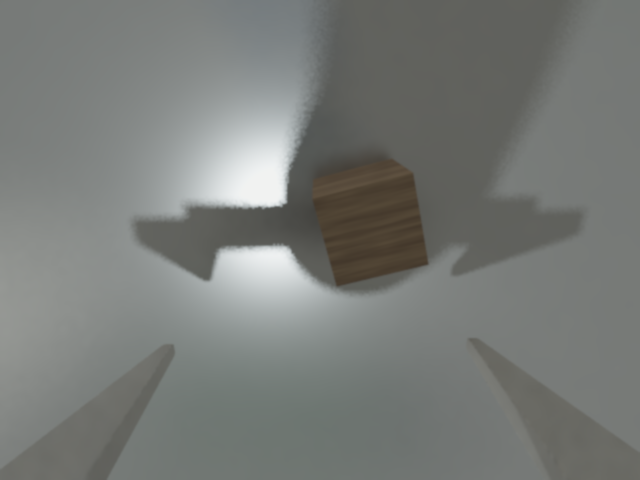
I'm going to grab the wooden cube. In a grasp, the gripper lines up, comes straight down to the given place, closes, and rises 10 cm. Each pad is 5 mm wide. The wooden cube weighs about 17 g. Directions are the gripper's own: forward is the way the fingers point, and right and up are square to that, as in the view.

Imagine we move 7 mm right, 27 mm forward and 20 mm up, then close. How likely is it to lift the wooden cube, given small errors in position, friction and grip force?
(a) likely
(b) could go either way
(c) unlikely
c
